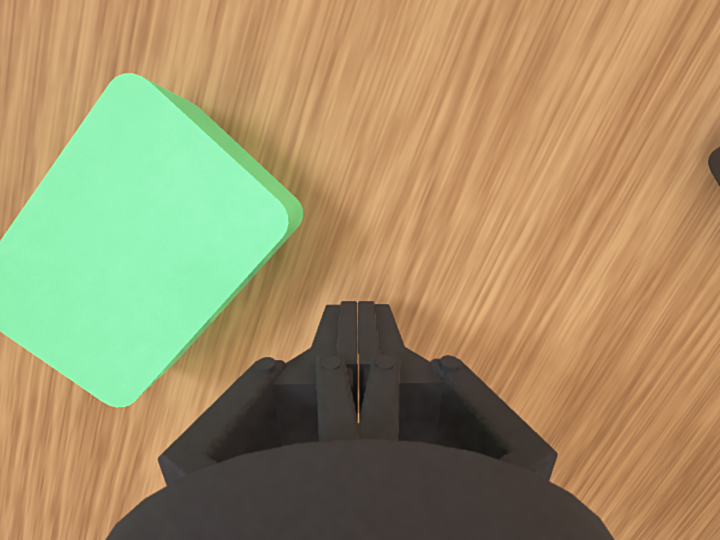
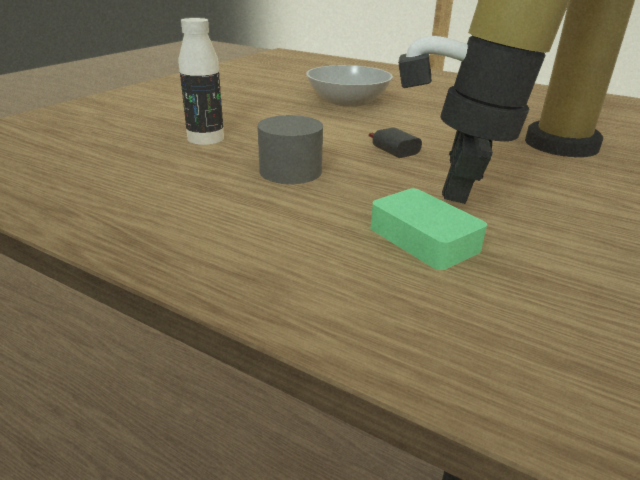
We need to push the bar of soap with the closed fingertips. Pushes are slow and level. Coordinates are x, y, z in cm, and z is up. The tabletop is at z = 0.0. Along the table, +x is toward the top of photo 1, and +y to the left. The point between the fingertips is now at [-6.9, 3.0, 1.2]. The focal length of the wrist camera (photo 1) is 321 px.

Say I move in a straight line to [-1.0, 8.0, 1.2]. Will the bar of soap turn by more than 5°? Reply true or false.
true
